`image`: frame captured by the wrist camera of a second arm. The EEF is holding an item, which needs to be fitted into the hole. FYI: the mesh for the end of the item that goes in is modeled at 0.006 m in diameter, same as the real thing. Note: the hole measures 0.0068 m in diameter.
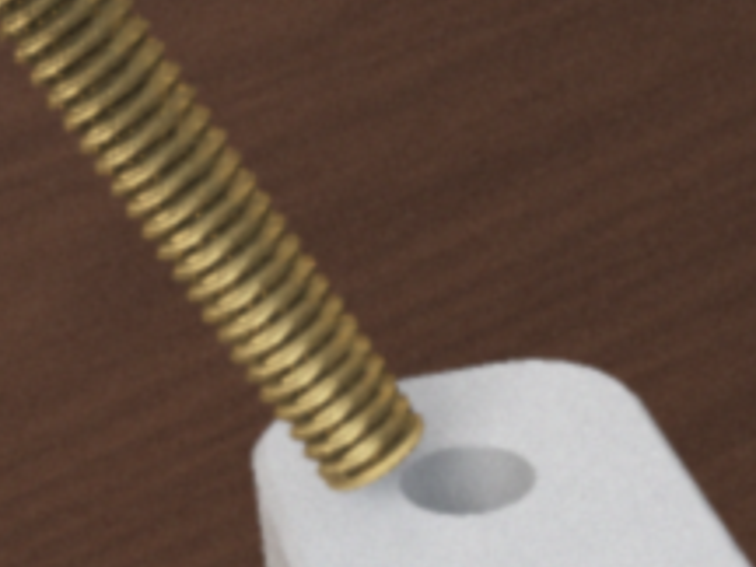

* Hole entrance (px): (467, 479)
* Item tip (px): (377, 456)
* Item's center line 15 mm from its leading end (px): (202, 210)
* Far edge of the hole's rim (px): (463, 445)
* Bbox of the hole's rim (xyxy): [399, 445, 535, 515]
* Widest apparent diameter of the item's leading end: 116 px
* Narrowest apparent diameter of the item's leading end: 41 px
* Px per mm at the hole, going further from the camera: 10.2
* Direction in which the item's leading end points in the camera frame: [0.51, 0.75, 0.43]
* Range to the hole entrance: 12.1 cm
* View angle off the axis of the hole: 60°
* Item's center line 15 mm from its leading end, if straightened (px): (350, 174)
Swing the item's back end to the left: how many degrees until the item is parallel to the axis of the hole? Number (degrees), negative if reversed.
-28
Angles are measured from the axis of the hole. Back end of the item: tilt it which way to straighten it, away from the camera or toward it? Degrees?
Toward the camera, 6°
